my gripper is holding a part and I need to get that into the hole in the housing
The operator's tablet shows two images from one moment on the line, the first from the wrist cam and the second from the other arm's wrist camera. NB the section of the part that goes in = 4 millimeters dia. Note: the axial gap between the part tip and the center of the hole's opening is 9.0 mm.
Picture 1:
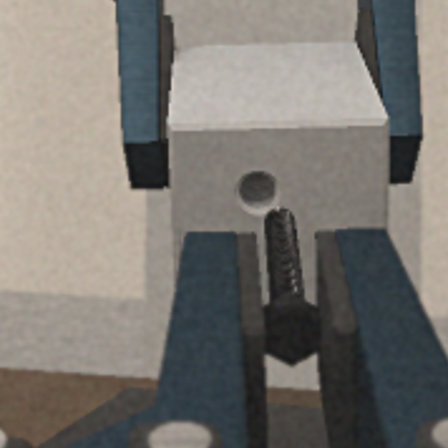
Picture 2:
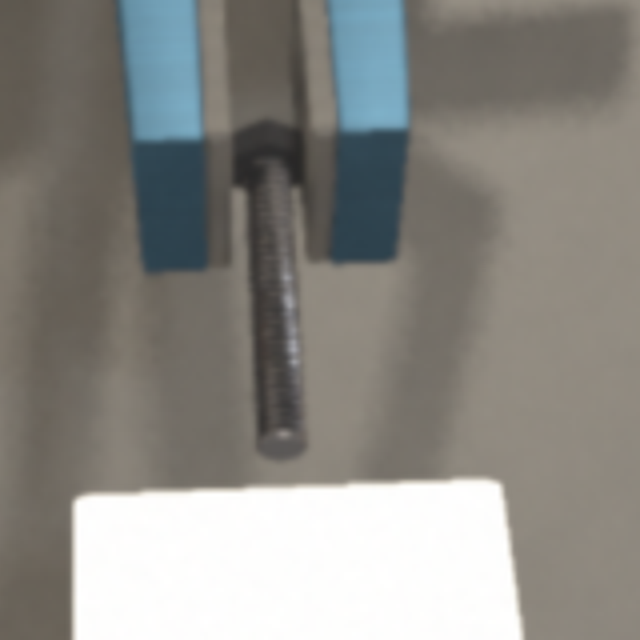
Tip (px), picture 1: [279, 221]
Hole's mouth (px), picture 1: [257, 193]
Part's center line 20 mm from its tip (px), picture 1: [286, 292]
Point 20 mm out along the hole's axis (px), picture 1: [264, 256]
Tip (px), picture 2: [281, 449]
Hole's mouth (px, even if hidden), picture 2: [322, 550]
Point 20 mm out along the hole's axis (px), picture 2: [304, 326]
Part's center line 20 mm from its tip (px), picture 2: [271, 239]
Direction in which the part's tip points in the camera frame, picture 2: [-0.01, 0.84, -0.55]
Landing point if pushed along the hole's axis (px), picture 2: [289, 553]
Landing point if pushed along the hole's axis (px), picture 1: [275, 194]
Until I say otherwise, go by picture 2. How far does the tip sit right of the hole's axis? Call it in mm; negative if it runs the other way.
-2
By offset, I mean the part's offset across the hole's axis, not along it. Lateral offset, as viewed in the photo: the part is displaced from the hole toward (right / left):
Left
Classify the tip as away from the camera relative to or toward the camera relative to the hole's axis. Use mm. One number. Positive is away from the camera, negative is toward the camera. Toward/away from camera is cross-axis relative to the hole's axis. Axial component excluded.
0
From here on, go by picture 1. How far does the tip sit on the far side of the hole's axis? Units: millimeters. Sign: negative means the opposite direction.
0
